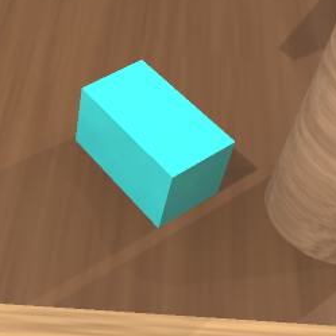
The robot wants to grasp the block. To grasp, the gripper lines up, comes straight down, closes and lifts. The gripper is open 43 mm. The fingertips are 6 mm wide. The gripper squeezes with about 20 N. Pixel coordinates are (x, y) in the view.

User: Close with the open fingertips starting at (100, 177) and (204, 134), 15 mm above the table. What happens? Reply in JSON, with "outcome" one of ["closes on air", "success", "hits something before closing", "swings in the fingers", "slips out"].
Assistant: {"outcome": "success"}
